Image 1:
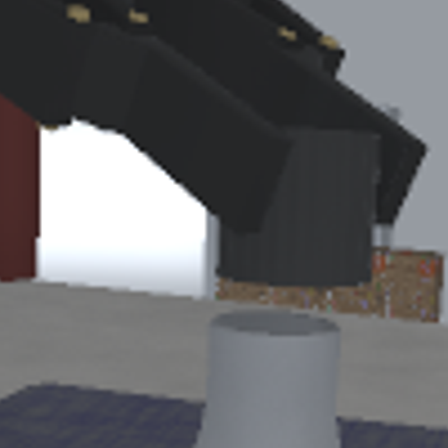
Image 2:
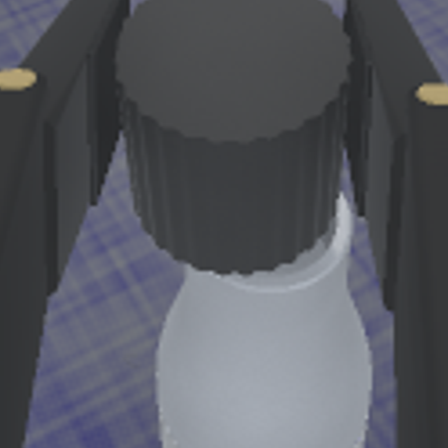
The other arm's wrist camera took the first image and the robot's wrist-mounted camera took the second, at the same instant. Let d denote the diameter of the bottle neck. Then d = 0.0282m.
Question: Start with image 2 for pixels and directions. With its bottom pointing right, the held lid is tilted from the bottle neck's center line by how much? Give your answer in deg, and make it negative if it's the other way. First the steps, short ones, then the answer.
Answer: Bottom at [235, 183]
30 mm back along its center line: [232, 56]
If it were straight, that would be at [235, 52]
The difference has a component of 2.8 px left
At about 6.99 px/mm, that's 2.8 / 6.99 = 0.4 mm
Its top leans asin(0.4 / 30) = 1° that way, so its bottom points right
Final answer: 1
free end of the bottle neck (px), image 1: [275, 322]
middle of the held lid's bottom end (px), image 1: [294, 277]
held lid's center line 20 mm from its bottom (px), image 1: [298, 184]
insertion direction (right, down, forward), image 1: [-0.05, 0.98, 0.18]
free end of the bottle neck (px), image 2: [267, 216]
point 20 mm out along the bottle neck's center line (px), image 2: [270, 138]
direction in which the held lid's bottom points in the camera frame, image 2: [0.04, 0.75, 0.66]
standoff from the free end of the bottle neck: 9.3 mm
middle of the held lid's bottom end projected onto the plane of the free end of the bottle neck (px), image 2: [235, 217]
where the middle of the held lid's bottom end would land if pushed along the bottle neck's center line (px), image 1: [291, 319]
